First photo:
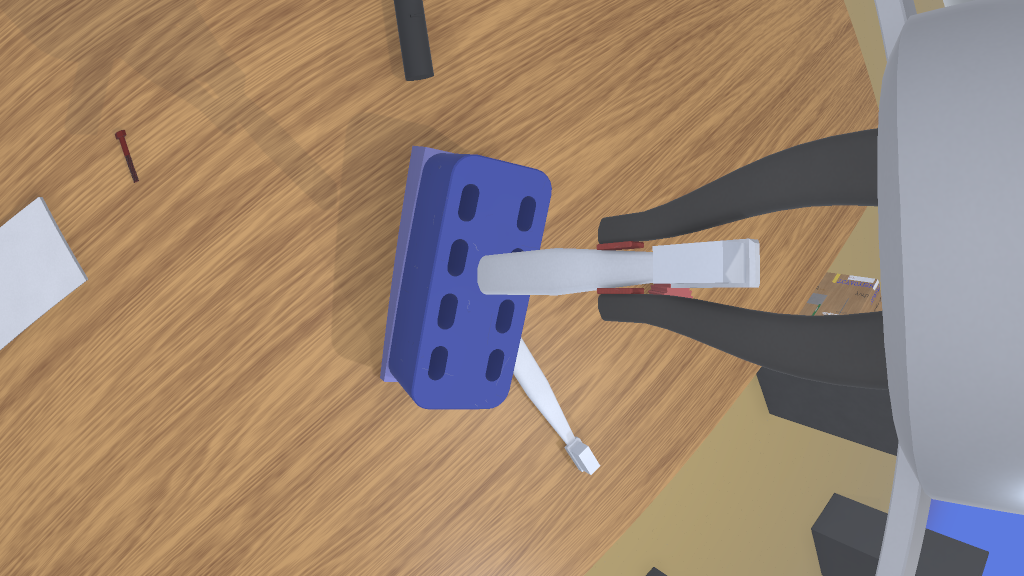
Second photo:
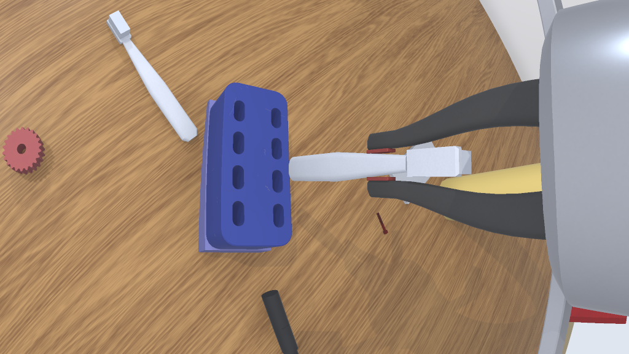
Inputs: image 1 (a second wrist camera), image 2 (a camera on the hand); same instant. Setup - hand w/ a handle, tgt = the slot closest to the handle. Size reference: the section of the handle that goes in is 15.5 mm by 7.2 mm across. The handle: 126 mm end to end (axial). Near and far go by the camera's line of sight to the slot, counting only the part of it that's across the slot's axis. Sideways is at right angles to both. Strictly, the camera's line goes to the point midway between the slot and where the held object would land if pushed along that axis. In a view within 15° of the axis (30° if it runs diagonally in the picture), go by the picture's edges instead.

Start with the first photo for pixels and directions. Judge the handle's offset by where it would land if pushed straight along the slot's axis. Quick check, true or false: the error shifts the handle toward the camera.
False
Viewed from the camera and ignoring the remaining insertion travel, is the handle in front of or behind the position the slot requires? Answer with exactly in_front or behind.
behind
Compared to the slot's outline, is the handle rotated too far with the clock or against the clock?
against
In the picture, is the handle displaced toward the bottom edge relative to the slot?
Yes
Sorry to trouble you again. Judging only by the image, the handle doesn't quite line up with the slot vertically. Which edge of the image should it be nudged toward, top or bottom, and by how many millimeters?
Top, 2.2 mm
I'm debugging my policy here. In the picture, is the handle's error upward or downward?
Downward
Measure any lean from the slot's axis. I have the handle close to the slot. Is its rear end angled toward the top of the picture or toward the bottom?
Top
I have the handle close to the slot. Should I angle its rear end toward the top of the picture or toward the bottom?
Bottom
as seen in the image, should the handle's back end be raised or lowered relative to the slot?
it should be lowered.
